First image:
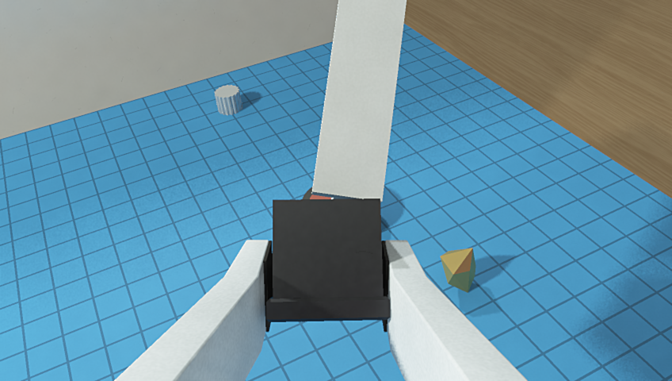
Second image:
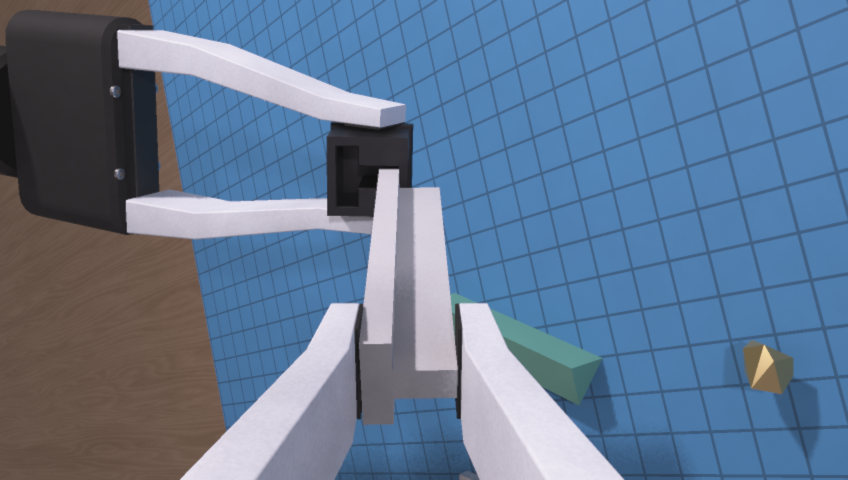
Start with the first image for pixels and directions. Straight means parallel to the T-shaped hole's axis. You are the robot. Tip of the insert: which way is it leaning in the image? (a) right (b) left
b

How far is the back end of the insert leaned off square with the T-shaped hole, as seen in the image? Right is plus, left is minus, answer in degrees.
8°

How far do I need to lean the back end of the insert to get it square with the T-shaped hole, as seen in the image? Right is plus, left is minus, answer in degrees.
-8°

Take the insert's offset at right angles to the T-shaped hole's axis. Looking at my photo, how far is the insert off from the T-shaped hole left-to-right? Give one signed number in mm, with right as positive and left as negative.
+5.4 mm

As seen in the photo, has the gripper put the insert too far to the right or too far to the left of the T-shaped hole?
It has put it too far to the right.

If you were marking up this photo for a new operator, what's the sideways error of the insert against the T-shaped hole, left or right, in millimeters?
Right, 5.4 mm

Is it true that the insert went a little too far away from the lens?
Yes
